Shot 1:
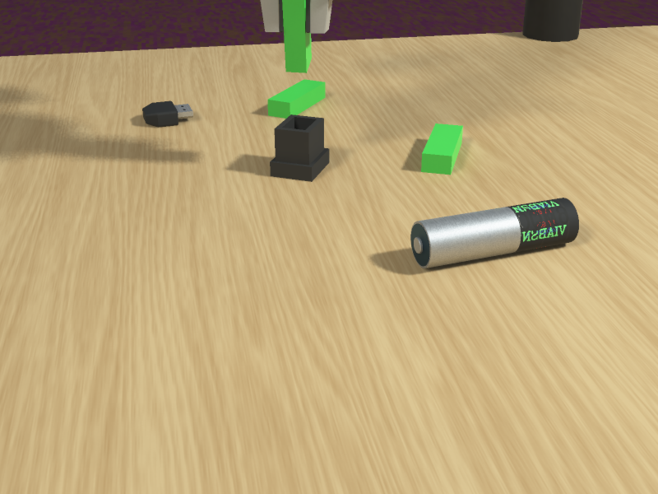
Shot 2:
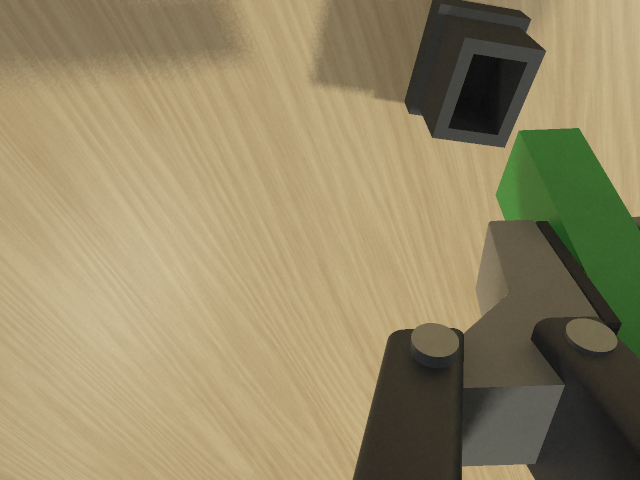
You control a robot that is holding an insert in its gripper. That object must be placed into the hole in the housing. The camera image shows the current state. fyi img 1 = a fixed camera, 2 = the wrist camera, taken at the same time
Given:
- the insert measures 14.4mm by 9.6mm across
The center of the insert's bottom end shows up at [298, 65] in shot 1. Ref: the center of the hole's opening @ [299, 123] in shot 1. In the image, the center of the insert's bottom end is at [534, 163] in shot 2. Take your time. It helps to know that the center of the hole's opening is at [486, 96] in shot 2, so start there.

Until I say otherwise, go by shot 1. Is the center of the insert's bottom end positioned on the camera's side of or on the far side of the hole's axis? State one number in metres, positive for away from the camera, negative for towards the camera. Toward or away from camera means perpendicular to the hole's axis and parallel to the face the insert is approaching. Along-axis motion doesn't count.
0.0000

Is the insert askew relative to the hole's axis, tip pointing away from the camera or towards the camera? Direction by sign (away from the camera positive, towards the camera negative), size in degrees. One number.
12

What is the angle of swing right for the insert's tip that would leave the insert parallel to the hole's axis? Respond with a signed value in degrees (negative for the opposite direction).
-1

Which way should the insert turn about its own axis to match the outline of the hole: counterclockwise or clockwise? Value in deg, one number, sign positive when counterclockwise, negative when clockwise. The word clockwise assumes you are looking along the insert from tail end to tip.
-10

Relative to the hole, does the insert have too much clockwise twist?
No.
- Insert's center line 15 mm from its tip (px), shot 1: [297, 34]
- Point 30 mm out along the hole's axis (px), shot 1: [298, 60]
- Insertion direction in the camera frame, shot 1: [0.00, 0.89, 0.46]
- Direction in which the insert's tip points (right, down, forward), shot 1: [0.01, 0.77, 0.63]
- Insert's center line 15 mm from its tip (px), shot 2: [566, 231]
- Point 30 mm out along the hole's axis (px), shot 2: [538, 169]
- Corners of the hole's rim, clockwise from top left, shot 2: [473, 53], [527, 62], [497, 135], [447, 128]
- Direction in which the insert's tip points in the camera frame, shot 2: [-0.05, -0.77, 0.64]
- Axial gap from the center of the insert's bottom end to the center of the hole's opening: 0.0280 m
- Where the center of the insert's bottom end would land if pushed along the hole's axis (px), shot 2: [486, 96]
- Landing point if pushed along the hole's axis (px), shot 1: [299, 123]
